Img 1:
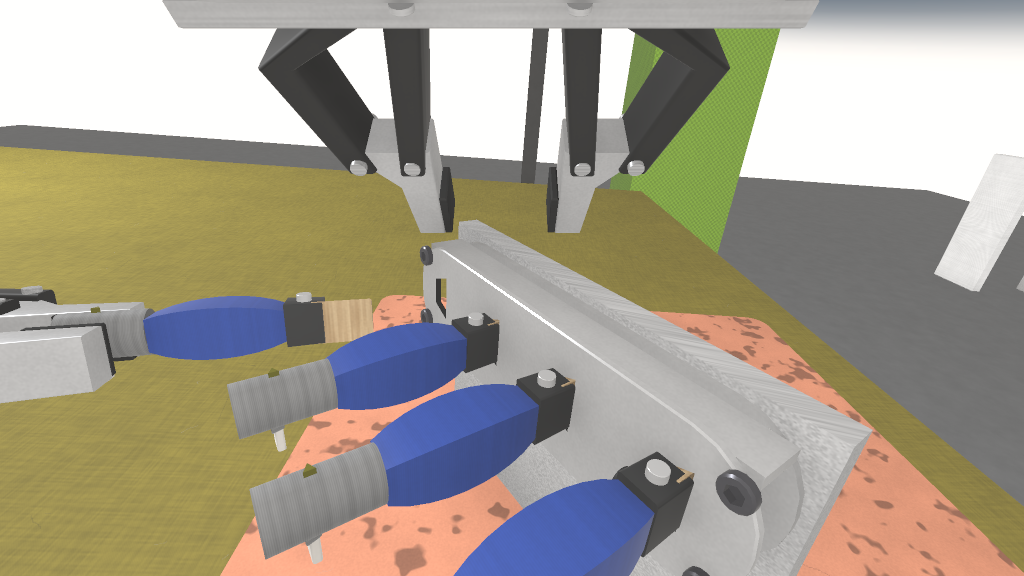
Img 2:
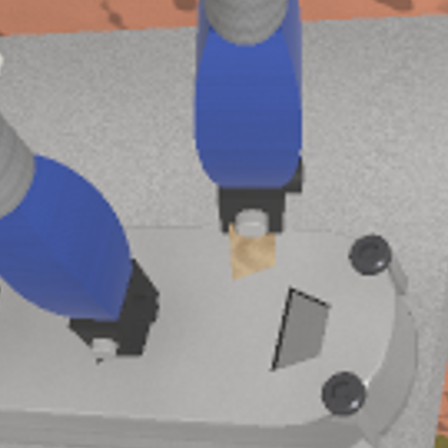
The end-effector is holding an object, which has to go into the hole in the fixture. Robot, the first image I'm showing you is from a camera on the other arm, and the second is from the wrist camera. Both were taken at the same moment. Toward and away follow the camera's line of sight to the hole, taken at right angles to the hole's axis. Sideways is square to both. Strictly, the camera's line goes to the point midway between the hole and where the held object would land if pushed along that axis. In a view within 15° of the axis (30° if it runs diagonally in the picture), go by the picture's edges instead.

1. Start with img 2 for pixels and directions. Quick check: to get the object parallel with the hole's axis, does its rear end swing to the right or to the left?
left

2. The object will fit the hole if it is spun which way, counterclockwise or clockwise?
clockwise

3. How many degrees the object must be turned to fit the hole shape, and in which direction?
11° clockwise

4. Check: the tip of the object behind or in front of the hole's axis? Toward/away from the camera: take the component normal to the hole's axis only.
behind

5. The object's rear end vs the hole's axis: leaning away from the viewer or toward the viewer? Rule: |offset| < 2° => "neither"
toward

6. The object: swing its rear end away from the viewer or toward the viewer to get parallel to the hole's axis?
away
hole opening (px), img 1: (441, 294)
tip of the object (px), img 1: (372, 316)
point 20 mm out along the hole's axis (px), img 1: (384, 307)
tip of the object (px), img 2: (254, 242)
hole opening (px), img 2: (302, 329)
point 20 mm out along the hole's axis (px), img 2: (261, 268)
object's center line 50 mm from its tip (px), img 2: (247, 43)
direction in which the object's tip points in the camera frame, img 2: [0.00, 0.52, 0.86]
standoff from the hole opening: 24 mm
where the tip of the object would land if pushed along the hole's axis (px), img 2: (304, 317)
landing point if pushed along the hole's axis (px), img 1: (441, 300)
